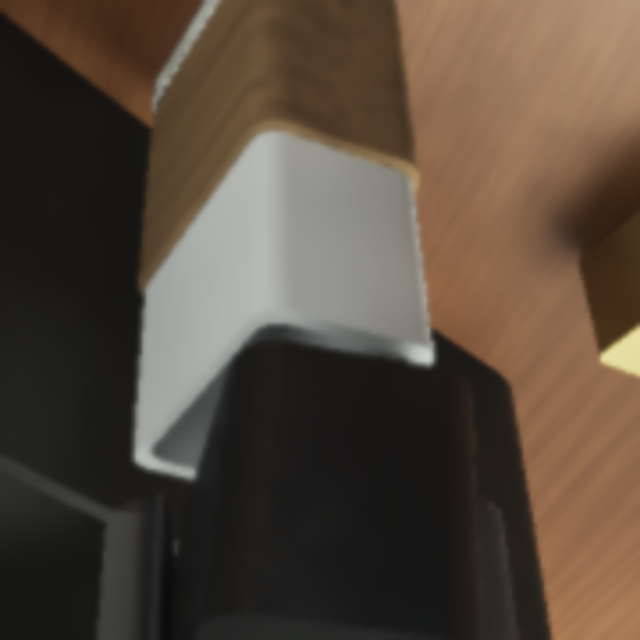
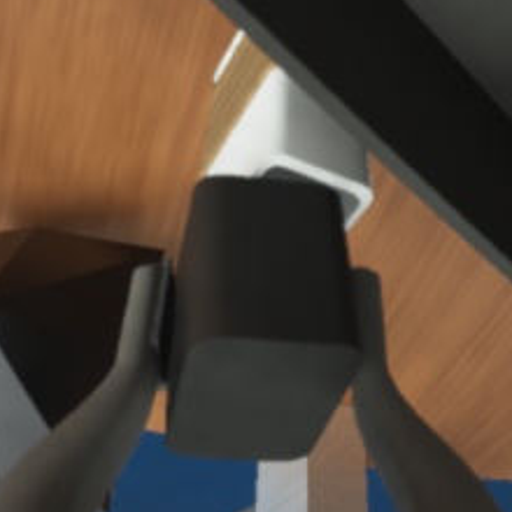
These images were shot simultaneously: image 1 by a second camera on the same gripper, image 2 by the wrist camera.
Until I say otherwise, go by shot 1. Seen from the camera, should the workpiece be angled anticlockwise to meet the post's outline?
No
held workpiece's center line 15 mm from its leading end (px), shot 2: (253, 339)
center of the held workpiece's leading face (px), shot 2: (250, 254)

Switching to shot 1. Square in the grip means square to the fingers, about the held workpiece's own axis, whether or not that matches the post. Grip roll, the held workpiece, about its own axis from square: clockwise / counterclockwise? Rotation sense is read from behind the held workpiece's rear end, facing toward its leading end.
clockwise

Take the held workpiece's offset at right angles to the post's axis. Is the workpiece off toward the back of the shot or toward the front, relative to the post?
Toward the back

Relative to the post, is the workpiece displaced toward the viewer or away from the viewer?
Away from the viewer
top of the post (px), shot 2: (276, 236)
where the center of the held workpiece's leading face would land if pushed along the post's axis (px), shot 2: (252, 231)

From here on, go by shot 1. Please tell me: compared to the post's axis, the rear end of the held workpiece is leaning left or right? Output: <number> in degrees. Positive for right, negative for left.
-5
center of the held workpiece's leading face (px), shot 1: (317, 459)
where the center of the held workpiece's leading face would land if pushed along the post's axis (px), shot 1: (315, 418)

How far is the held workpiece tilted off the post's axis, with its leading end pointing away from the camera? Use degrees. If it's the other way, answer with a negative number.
4
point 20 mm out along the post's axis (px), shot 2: (271, 342)
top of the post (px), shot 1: (275, 413)

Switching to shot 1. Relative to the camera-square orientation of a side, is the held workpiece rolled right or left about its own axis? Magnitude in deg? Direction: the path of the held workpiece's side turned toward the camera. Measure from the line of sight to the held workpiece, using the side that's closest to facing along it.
11° right

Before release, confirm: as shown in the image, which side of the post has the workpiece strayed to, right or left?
Right

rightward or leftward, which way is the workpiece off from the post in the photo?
rightward
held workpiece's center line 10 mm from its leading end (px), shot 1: (312, 551)
